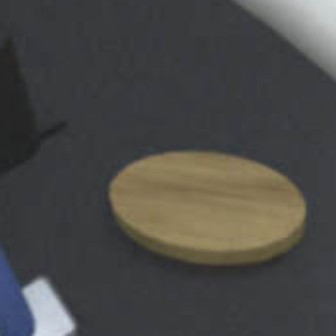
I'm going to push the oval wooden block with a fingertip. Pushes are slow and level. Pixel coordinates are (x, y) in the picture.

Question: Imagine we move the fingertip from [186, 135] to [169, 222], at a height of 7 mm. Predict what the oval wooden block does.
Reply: It slides, and turns counterclockwise by about 45° (seen from above).
